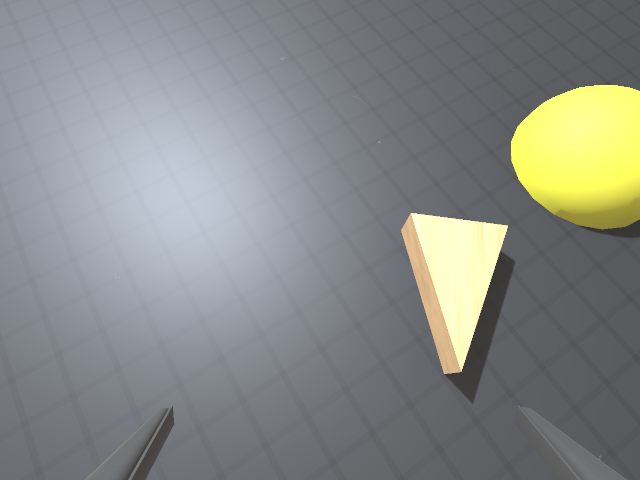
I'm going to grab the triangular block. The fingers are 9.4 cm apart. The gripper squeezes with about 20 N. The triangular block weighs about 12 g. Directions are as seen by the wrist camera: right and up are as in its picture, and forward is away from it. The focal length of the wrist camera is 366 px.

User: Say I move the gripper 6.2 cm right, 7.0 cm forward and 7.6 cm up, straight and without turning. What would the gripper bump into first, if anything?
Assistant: The dome

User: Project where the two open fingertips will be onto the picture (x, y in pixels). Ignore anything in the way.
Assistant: (367, 179) and (567, 181)
